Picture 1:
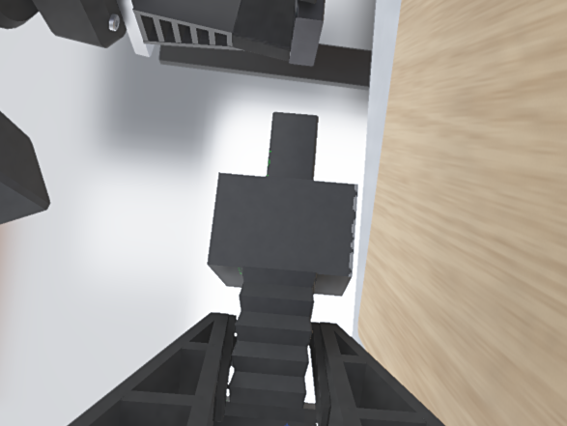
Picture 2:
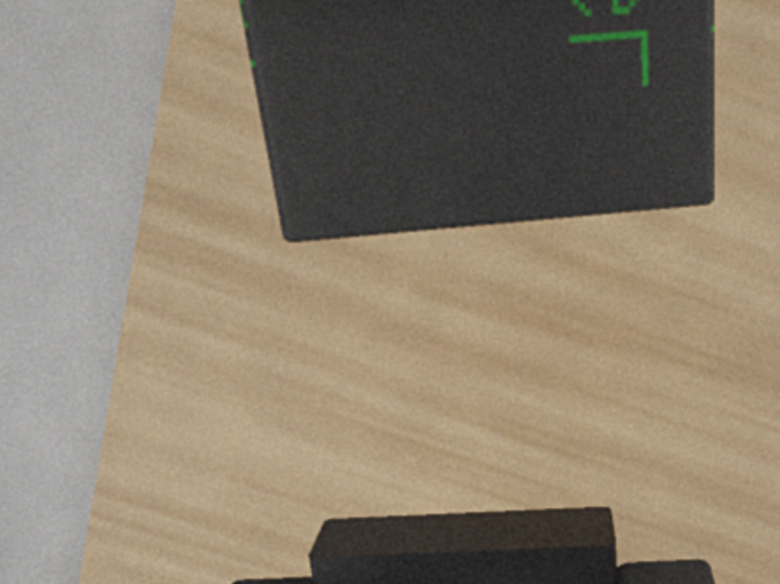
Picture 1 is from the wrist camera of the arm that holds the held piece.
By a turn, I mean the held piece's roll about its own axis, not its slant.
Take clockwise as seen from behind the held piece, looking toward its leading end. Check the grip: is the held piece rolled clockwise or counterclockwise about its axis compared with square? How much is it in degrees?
Counterclockwise, 6 degrees
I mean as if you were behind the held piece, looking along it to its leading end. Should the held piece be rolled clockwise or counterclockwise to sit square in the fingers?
Clockwise
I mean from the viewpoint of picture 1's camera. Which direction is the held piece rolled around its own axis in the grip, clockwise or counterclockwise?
Counterclockwise
